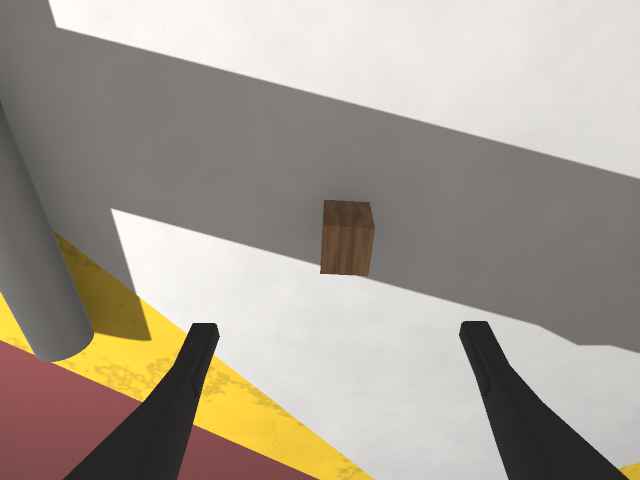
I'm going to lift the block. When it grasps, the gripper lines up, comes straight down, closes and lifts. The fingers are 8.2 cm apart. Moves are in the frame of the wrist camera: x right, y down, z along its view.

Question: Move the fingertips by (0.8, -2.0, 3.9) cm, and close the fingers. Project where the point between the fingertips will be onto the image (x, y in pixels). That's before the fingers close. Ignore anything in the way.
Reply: (350, 263)

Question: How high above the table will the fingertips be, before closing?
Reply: 3.0 cm

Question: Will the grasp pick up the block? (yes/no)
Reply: no
